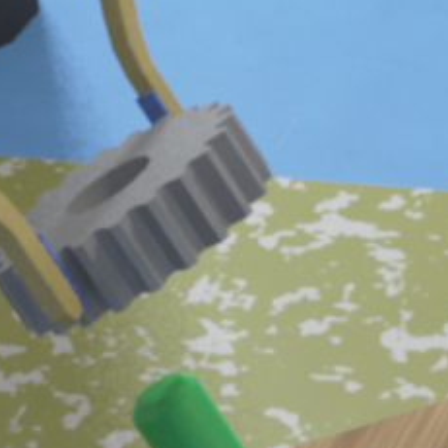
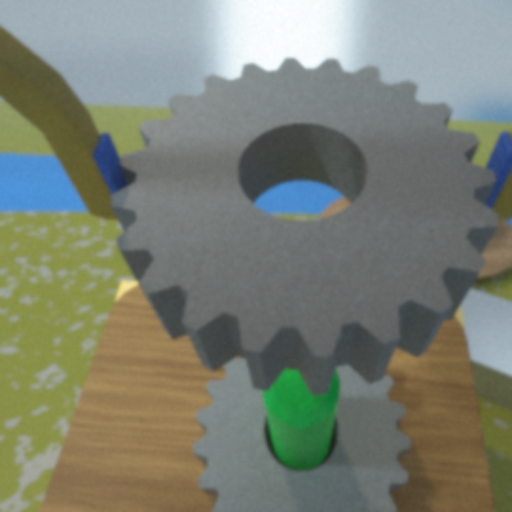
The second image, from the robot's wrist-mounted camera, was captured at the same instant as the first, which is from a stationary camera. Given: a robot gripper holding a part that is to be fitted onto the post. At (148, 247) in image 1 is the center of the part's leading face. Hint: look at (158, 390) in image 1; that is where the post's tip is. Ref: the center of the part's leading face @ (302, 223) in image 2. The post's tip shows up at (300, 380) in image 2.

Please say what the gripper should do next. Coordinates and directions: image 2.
Shift the part 15.3 mm towards the camera. Then guide it straight on.
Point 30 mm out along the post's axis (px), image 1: (64, 250)
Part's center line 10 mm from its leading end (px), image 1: (116, 199)
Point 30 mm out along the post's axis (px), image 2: (300, 302)
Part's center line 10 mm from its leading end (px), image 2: (302, 181)
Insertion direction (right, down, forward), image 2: [0.03, 0.65, 0.76]
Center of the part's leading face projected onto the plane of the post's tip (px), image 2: (302, 297)
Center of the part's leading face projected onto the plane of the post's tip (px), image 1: (226, 364)
